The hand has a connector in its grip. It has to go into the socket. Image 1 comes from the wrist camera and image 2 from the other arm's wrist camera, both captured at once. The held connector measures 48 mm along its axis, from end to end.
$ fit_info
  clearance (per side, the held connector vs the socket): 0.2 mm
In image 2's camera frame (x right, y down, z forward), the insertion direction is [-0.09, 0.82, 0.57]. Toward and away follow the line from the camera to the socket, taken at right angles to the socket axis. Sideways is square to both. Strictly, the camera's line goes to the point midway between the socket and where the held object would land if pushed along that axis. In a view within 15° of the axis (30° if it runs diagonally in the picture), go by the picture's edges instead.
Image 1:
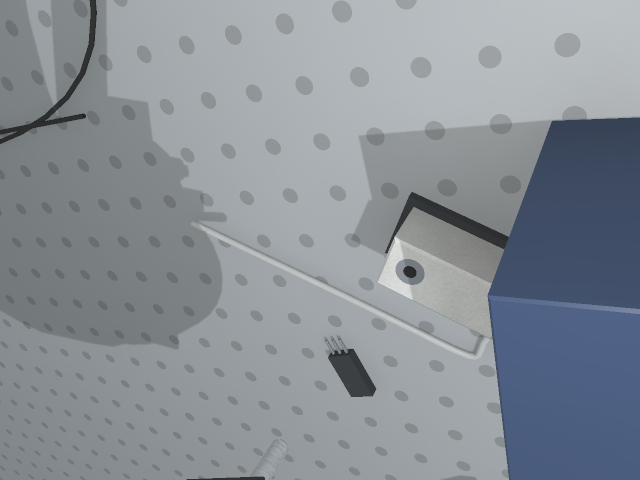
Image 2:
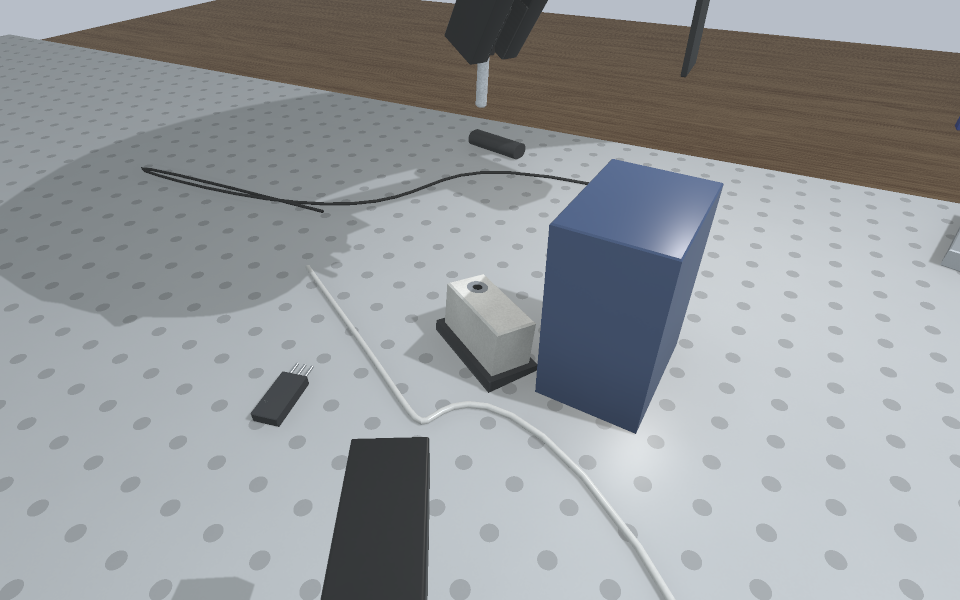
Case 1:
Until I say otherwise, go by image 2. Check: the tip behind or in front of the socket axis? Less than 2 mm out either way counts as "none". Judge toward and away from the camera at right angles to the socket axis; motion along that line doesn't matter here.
Behind

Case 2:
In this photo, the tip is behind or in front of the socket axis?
Behind

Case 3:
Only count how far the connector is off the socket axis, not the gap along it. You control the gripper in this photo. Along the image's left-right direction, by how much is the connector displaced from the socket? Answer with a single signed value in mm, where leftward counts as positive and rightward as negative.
+5.4 mm

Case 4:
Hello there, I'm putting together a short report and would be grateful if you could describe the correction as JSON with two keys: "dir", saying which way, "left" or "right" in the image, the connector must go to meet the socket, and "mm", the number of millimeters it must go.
{"dir": "right", "mm": 5.4}

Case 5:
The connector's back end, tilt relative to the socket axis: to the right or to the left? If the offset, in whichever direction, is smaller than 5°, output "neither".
neither
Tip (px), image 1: (282, 444)
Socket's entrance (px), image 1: (409, 271)
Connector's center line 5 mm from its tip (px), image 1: (271, 461)
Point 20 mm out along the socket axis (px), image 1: (390, 307)
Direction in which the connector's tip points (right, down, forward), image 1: [0.42, -0.48, 0.77]
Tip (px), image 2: (480, 106)
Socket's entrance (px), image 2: (477, 287)
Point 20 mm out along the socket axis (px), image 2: (481, 247)
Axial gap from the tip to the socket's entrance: 76.0 mm
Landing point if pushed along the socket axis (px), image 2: (465, 280)
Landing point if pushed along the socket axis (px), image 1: (388, 267)
